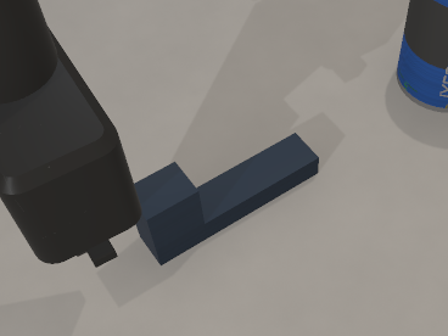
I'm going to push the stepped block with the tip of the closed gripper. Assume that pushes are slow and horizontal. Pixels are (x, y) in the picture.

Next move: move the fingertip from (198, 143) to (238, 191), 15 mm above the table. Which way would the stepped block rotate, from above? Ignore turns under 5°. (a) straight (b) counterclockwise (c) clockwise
c
